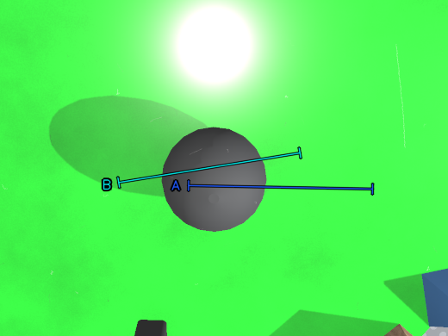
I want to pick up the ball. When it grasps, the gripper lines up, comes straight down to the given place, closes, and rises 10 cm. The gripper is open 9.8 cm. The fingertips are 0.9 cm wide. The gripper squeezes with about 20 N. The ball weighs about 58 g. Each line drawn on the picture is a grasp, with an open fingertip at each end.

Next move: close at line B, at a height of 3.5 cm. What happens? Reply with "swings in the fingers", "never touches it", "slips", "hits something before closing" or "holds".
holds
